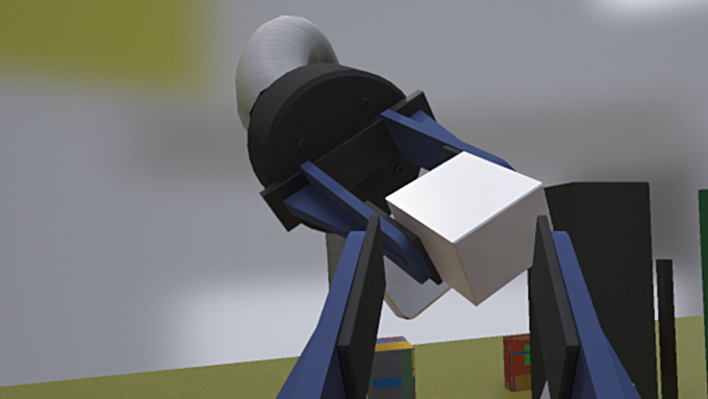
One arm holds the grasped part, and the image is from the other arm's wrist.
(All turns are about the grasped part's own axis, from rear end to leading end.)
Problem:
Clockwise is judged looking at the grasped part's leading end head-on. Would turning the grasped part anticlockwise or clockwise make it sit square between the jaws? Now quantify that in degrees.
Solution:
Anticlockwise, 5°
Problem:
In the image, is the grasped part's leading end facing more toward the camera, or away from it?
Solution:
Toward
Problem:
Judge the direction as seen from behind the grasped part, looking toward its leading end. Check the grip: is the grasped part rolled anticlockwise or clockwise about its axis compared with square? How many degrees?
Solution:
Anticlockwise, 5°
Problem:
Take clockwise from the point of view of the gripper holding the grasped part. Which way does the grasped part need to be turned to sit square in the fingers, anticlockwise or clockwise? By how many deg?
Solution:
Clockwise, 5°
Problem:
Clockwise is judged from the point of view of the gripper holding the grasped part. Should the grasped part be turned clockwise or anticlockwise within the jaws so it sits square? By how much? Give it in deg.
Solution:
Clockwise, 5°
